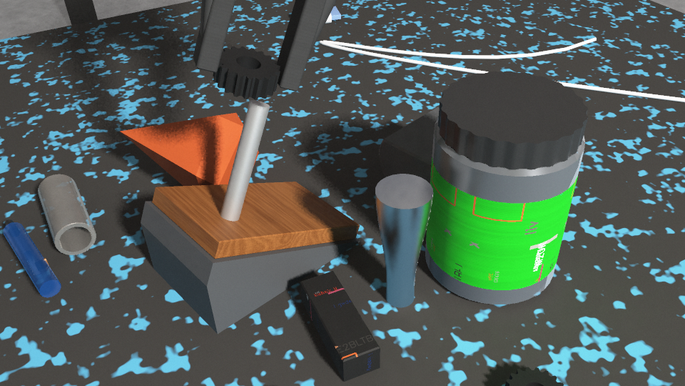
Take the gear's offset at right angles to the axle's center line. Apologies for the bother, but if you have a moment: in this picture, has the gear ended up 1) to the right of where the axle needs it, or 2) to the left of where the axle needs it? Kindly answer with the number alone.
2
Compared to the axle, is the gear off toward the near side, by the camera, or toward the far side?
Toward the near side, 28.8 mm.
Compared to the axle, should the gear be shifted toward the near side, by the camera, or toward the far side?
Toward the far side, 28.8 mm.
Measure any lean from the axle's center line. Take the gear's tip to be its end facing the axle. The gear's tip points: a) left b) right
b
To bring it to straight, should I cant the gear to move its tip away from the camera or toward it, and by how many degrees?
Tip toward the camera, 18°
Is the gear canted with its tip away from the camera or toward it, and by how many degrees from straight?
Tip away from the camera, 18°
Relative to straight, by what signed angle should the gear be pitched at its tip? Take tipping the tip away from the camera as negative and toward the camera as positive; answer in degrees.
+18°
